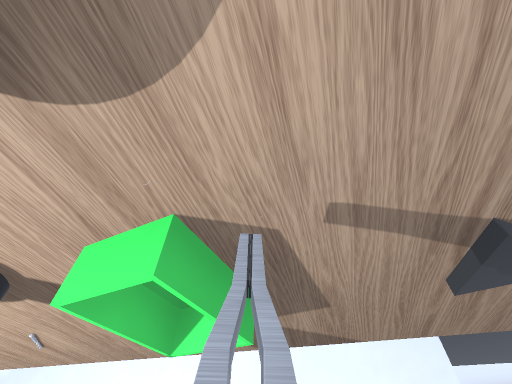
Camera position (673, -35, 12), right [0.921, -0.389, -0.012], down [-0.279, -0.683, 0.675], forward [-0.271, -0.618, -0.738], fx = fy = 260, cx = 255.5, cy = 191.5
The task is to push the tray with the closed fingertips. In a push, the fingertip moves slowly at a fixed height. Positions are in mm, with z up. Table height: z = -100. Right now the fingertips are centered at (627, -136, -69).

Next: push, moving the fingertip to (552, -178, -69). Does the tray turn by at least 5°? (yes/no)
no

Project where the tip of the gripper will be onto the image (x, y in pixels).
(176, 302)
